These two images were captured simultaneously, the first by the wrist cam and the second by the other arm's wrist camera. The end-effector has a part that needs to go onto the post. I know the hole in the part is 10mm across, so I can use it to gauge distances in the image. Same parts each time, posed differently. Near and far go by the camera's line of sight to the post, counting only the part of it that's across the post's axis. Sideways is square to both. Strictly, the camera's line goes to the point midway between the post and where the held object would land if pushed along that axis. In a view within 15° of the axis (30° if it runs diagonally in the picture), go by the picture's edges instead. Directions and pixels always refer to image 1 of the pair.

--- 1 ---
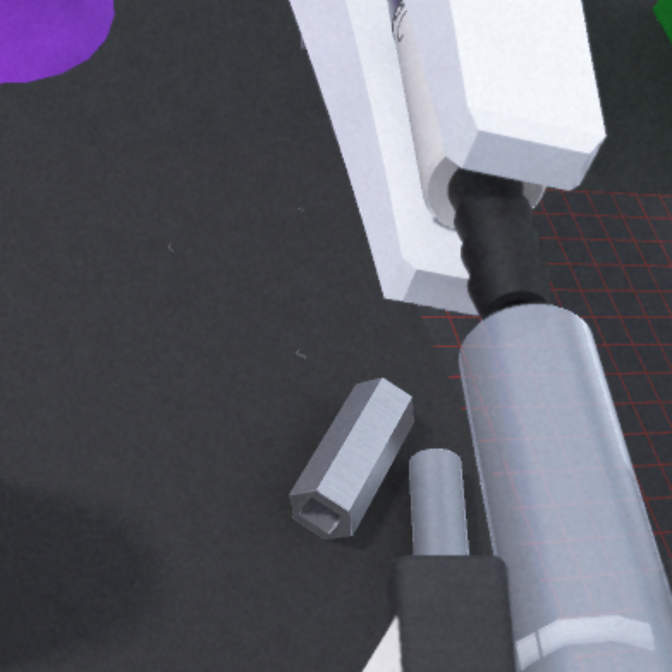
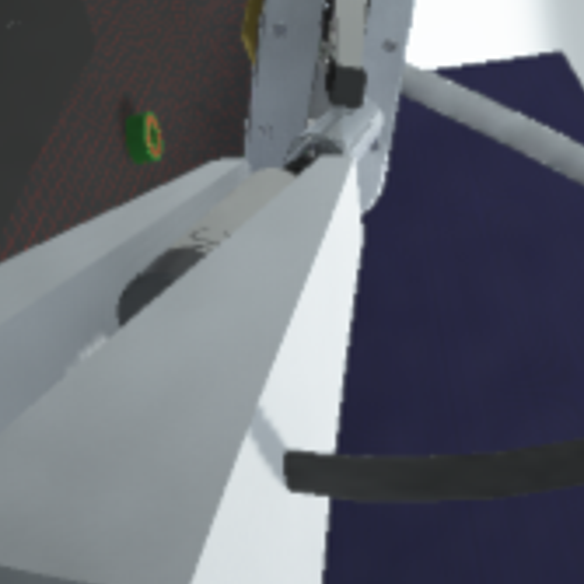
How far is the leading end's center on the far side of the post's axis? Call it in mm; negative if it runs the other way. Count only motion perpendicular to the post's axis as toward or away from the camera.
0
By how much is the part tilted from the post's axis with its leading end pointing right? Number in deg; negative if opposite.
0
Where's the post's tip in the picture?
[516, 315]
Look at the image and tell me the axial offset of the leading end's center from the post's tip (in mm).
6 mm

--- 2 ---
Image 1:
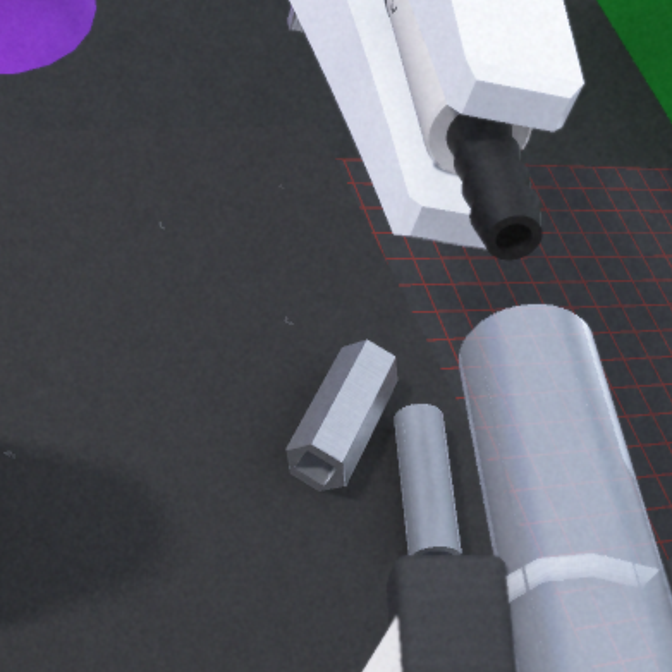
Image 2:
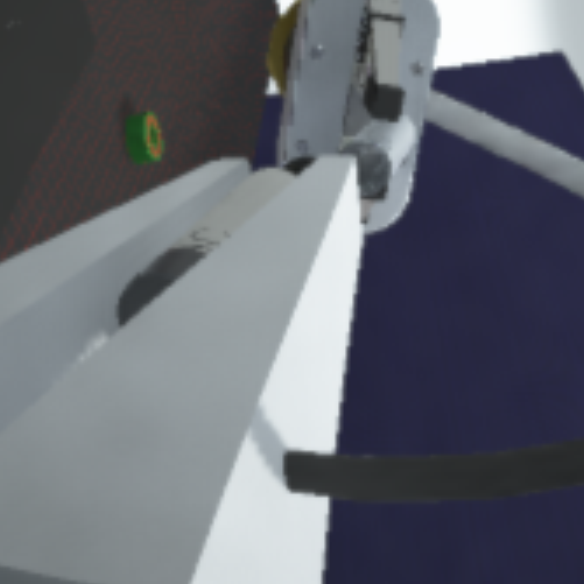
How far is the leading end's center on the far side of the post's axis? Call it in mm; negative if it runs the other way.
-9
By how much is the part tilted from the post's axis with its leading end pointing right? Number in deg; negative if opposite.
3
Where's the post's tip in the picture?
[513, 238]
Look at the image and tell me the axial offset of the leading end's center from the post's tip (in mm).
30 mm
